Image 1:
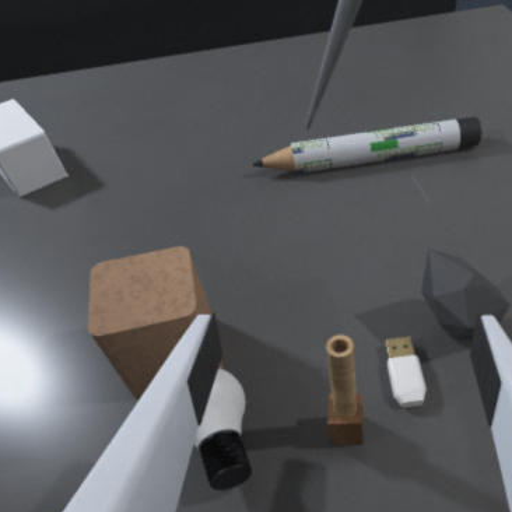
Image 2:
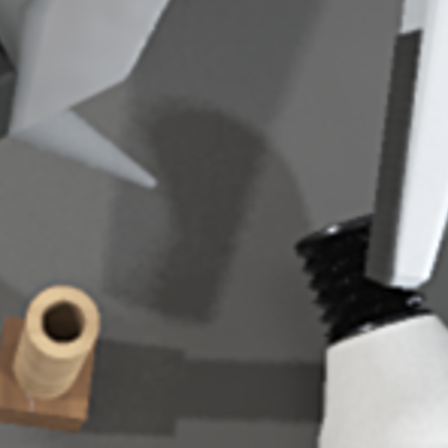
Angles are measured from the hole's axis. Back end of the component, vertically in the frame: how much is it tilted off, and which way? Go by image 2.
2°, down

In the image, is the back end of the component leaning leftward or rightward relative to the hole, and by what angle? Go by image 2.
Leftward, 24°

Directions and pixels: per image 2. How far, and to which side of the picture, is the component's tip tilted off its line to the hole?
24° to the right

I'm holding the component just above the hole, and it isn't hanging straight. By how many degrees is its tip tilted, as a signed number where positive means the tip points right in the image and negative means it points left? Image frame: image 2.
24°

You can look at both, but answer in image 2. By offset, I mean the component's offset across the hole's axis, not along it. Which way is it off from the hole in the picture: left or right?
Right
